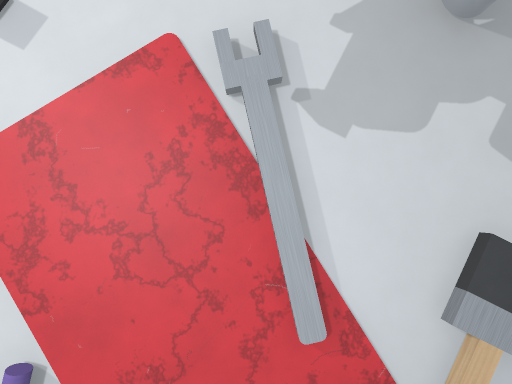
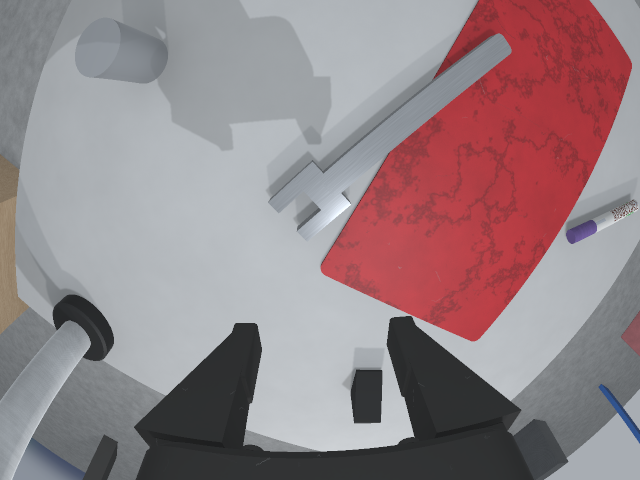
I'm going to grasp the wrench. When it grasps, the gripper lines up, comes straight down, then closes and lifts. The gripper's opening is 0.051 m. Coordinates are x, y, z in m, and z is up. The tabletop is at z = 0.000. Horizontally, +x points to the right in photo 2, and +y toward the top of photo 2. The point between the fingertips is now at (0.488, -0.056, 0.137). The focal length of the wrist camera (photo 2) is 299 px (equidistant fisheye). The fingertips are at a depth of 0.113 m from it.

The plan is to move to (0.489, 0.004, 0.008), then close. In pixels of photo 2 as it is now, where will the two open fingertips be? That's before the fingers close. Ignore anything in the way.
(284, 149) and (354, 147)

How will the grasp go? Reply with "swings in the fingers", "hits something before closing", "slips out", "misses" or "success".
hits something before closing
